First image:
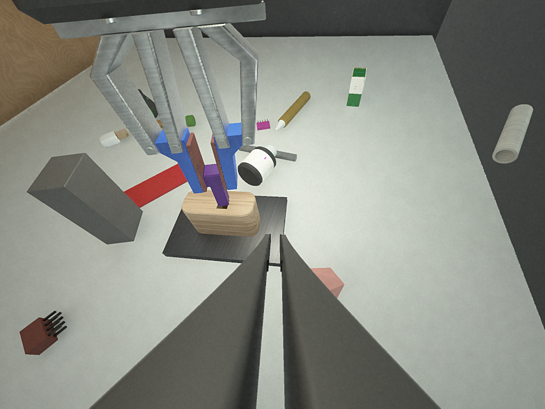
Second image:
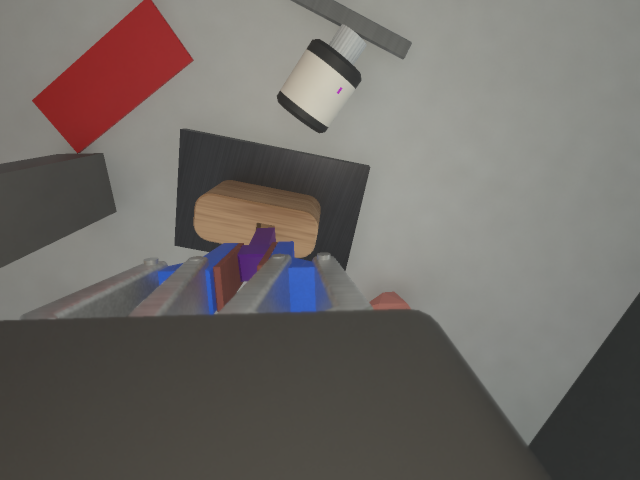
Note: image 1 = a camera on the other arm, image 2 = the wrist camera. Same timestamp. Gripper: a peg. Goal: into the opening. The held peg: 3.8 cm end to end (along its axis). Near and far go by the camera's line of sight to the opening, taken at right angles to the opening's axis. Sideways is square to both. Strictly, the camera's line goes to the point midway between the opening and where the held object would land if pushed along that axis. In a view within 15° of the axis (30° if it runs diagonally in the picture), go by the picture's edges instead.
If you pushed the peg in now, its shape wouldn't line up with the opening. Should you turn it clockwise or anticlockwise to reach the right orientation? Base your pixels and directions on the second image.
Turn it clockwise.

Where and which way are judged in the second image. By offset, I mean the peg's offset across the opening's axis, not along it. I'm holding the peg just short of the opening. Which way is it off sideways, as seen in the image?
Right.

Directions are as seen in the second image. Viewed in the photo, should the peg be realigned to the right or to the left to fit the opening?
Left

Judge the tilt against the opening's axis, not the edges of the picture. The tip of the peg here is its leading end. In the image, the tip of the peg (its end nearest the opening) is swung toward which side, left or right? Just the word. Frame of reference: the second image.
left
